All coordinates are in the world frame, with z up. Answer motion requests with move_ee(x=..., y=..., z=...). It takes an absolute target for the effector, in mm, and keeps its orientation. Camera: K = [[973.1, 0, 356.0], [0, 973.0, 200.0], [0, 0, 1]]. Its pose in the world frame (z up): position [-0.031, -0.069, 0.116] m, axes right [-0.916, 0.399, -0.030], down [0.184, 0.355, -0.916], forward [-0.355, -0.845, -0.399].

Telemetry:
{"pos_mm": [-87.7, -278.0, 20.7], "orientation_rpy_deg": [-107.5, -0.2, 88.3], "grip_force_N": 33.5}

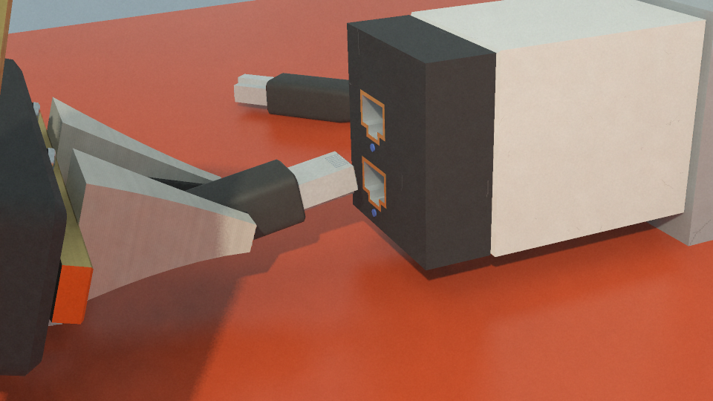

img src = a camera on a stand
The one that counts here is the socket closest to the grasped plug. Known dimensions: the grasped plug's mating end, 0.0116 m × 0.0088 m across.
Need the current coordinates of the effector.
[-87.7, -278.0, 20.7]

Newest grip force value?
33.5 N

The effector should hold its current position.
move_ee(x=-87.7, y=-278.0, z=20.7)

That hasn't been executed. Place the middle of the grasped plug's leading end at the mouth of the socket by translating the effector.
move_ee(x=-95.0, y=-277.9, z=16.1)
